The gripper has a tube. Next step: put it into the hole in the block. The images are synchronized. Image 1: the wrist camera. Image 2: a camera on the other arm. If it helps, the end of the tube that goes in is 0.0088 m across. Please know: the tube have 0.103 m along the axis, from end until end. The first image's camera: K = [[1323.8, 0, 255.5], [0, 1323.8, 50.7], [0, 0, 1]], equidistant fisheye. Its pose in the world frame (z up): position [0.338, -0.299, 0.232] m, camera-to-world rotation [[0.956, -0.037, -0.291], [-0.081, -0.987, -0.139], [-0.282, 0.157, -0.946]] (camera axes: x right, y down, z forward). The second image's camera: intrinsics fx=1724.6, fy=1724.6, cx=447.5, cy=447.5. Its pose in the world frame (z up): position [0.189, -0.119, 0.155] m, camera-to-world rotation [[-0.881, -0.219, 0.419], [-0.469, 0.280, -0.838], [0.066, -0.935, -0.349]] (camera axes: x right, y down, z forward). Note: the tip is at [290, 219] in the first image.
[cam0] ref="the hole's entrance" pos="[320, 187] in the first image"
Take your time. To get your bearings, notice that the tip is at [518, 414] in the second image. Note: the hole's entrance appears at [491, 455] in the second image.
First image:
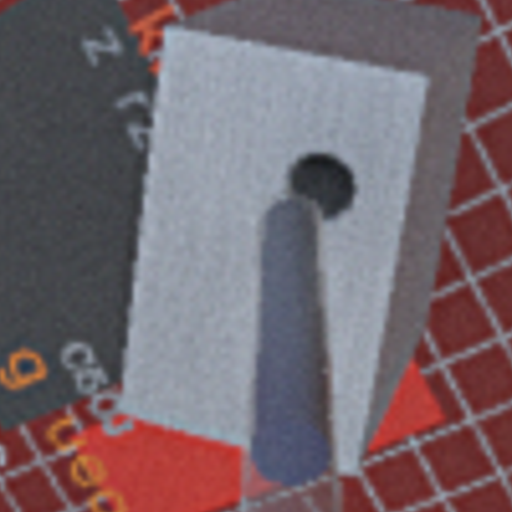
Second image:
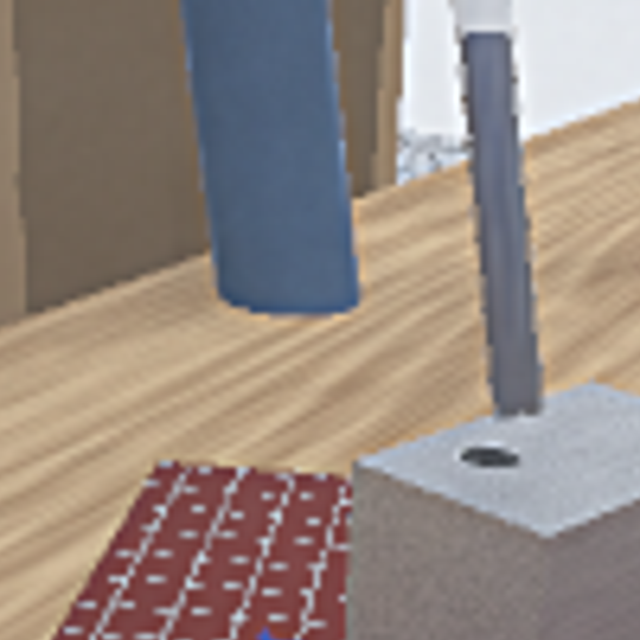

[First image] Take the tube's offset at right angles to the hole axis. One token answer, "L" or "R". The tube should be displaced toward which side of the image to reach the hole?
R
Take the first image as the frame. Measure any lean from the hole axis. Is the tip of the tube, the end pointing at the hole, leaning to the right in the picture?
No
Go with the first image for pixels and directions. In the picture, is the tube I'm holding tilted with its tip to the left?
Yes
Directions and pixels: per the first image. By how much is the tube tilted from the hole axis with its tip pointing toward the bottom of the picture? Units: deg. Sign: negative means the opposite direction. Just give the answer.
-6
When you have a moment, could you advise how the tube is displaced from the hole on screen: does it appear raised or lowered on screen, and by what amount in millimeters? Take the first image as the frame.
Lowered, 3.0 mm
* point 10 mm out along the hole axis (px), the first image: [302, 206]
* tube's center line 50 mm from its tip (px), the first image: [290, 415]
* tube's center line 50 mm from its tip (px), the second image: [488, 82]
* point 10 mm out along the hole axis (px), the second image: [496, 393]
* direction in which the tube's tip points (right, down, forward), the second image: [0.09, 0.99, 0.12]
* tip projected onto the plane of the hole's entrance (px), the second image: [515, 454]
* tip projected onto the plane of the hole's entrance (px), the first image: [302, 206]
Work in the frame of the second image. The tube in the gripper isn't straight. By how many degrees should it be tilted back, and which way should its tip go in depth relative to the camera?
13°, tip away from the camera
